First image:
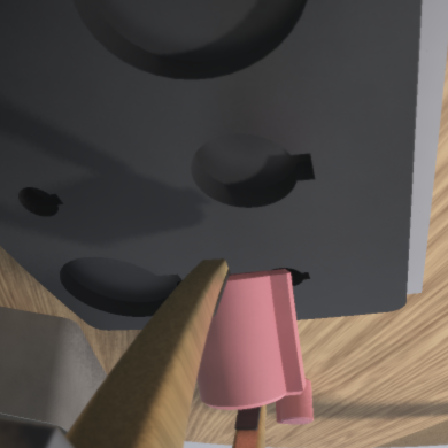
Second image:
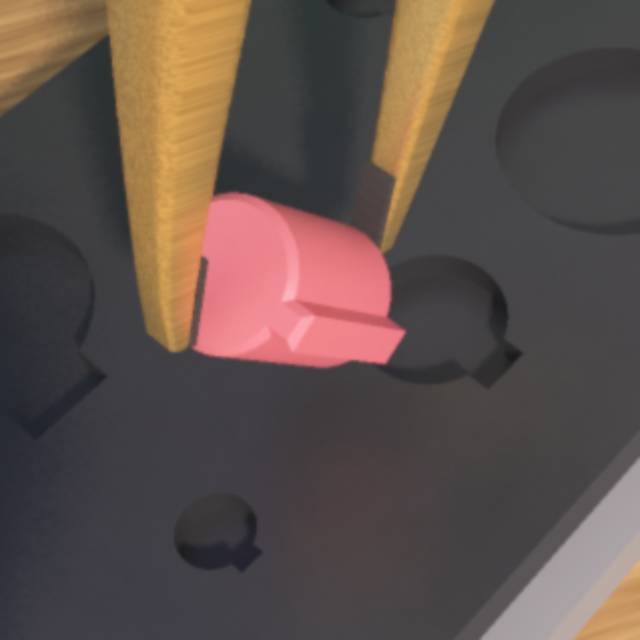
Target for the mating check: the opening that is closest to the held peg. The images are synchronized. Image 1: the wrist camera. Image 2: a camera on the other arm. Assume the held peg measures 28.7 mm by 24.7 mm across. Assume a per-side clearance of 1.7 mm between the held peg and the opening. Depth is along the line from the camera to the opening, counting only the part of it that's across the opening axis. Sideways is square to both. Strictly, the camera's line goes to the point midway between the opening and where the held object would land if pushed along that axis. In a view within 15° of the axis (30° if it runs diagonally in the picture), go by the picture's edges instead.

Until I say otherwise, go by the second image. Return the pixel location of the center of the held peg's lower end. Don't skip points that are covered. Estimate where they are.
(328, 294)
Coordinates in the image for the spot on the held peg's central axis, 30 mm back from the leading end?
(232, 275)
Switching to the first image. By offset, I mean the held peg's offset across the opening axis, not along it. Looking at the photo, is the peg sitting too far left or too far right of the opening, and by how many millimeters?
Too far left, 1 mm
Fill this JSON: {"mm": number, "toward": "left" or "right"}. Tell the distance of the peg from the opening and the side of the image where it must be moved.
{"mm": 1, "toward": "right"}
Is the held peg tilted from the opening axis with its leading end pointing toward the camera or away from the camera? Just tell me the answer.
Toward
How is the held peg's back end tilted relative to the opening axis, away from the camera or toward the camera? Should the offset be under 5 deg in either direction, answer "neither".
Away
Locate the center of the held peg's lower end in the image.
(227, 274)
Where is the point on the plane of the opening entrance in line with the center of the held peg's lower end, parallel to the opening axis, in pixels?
(233, 213)
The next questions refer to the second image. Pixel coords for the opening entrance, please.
(431, 317)
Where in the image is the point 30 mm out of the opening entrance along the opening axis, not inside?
(416, 223)
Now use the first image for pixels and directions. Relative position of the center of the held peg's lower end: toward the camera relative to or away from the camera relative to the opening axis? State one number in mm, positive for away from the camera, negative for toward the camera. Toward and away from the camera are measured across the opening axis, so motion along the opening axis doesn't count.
17
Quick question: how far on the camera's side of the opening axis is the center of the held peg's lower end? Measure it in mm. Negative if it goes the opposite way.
-17
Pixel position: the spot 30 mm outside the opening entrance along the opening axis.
(233, 276)
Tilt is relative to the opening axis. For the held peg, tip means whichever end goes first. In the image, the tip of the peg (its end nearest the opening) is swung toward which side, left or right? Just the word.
left
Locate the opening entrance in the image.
(244, 173)
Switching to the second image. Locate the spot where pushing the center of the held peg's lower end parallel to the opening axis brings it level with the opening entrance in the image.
(344, 354)
